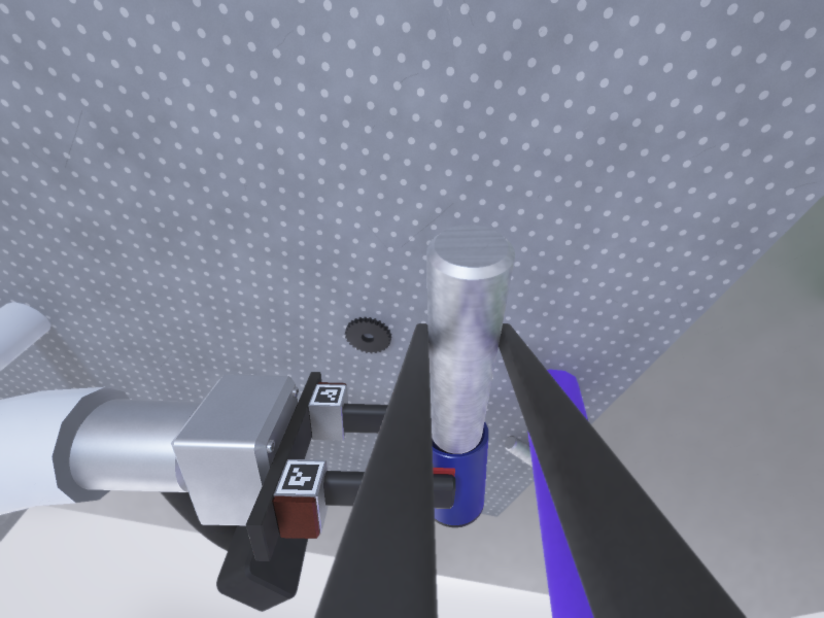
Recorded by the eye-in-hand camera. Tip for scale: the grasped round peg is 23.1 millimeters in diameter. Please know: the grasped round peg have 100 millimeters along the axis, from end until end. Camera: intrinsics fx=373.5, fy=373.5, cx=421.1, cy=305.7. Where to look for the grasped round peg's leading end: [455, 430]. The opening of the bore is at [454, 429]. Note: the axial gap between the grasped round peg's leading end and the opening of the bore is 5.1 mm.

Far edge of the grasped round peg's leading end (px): [456, 411]
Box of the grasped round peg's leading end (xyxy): [434, 411, 477, 451]
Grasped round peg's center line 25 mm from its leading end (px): [458, 400]
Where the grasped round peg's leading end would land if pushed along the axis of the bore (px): [455, 438]
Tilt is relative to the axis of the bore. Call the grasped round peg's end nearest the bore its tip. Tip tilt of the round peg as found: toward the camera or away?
As found, the tip is tilted 17° away from the camera.
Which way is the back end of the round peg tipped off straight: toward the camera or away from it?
The back end is tipped toward the camera.
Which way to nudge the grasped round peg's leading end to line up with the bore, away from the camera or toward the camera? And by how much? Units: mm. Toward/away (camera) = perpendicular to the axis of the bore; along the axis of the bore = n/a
Away, 5 mm
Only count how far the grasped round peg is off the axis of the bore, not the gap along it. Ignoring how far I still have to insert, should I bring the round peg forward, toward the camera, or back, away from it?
I should bring it back.
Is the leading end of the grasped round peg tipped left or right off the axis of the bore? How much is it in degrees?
Left, 2 deg
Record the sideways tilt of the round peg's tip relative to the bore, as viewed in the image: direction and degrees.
Left, 2°
